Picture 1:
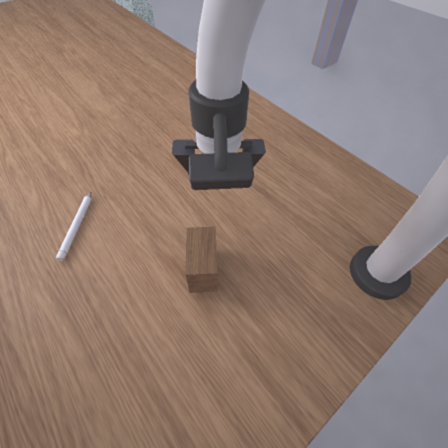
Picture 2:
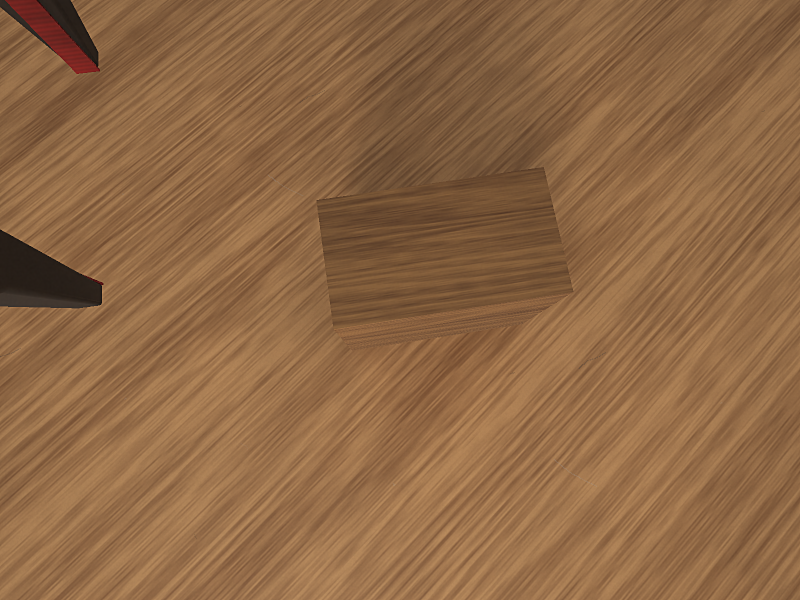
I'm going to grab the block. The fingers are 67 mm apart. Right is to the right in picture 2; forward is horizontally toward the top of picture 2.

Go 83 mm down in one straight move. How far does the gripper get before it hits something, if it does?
All the way
